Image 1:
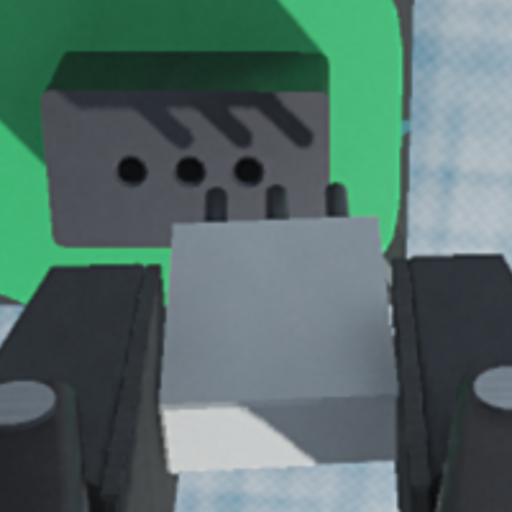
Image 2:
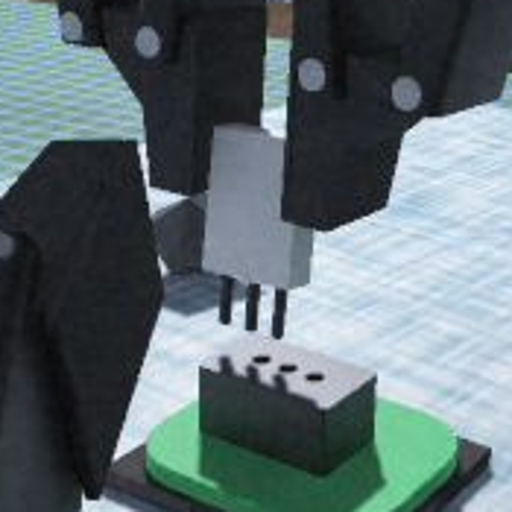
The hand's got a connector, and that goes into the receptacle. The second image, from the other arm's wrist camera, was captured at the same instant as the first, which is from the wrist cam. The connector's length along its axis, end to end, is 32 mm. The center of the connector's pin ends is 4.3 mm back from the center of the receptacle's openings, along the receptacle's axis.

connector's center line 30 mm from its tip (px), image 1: [281, 420]
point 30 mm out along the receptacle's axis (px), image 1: [157, 325]
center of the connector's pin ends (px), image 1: [276, 194]
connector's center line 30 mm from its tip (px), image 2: [267, 142]
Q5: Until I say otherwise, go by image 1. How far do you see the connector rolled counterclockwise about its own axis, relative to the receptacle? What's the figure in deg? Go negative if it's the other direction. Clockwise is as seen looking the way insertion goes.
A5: 2
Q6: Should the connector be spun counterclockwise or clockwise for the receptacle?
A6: Clockwise
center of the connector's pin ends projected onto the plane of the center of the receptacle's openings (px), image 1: [277, 176]
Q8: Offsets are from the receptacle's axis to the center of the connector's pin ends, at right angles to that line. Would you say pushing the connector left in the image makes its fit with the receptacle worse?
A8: No
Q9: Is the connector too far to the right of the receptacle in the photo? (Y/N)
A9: Y
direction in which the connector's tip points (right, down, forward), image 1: [-0.06, -0.60, 0.80]
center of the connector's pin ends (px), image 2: [250, 329]
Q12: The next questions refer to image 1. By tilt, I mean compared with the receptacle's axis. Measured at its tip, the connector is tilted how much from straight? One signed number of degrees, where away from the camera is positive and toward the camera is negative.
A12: -9°
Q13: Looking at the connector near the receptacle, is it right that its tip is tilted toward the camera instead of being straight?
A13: Yes
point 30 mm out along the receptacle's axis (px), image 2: [291, 186]
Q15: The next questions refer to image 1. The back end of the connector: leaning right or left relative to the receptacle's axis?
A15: right
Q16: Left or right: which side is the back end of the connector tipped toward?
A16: Right
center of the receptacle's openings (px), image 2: [287, 368]
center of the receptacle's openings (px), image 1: [188, 171]
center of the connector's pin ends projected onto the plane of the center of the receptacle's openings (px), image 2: [250, 353]
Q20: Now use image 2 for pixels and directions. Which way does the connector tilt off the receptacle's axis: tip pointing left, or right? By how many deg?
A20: left, 4°
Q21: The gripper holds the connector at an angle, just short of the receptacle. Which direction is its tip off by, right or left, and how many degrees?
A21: Left, 4 degrees
